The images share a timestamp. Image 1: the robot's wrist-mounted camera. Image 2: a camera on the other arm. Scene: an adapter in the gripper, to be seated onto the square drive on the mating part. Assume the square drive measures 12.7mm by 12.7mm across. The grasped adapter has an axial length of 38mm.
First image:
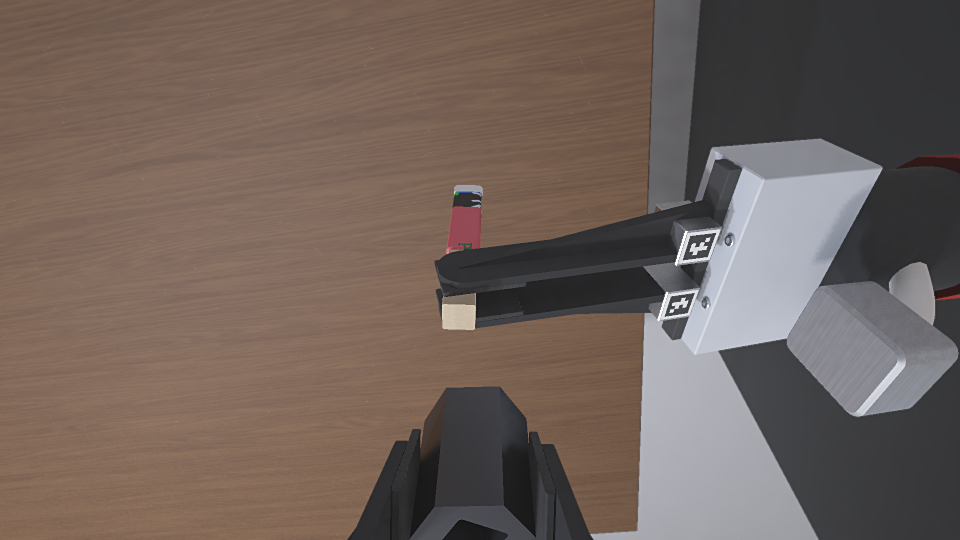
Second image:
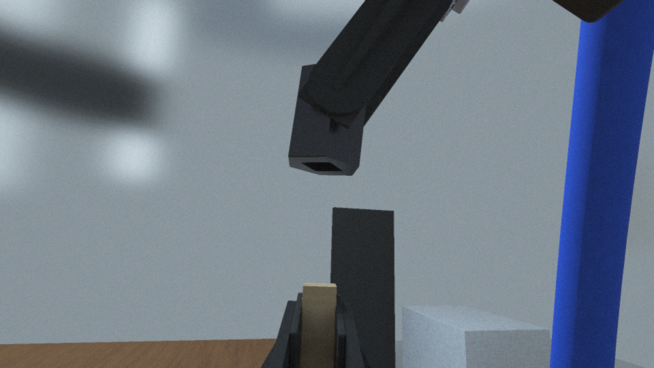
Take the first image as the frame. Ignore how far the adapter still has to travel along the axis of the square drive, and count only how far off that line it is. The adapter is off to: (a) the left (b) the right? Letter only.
b
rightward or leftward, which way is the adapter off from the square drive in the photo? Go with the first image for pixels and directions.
rightward
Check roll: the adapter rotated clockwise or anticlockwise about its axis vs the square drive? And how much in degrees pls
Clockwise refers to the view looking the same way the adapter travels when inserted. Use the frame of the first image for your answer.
Clockwise, 26.1°
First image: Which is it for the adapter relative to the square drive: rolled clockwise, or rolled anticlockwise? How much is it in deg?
Clockwise, 26.1°
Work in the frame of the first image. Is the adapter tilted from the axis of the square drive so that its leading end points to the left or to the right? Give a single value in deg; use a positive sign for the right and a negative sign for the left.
-0.2
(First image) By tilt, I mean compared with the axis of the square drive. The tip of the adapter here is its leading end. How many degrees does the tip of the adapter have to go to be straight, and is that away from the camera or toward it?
5.2°, toward the camera
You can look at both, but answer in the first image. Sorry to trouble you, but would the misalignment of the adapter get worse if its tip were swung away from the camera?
Yes
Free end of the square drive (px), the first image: (458,317)
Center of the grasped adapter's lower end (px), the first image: (475,418)
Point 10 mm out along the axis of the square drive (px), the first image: (457,335)
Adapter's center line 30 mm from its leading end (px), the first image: (473,510)
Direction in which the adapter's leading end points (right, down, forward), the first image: [0.01, -0.51, 0.86]
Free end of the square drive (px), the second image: (319,284)
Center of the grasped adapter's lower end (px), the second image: (322,167)
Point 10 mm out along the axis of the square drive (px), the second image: (320,258)
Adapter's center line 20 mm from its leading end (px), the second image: (328,120)
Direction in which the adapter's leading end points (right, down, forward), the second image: [-0.13, 0.97, -0.19]
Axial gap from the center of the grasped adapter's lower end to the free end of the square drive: 45.7 mm
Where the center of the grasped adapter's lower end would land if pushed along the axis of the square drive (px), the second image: (317,286)
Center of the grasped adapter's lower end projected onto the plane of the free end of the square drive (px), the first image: (478,319)
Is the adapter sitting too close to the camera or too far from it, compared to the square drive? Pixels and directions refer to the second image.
Too close
